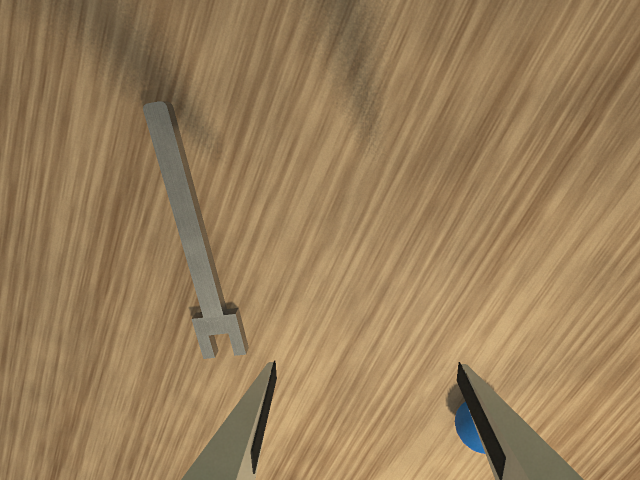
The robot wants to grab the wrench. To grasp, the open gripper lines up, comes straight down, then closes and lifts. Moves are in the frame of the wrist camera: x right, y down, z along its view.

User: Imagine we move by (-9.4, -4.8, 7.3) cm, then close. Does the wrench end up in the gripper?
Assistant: No.

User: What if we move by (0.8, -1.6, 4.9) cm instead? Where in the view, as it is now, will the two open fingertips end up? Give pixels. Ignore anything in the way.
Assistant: (302, 308) and (439, 309)

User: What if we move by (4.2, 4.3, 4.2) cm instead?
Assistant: (366, 424) and (509, 426)
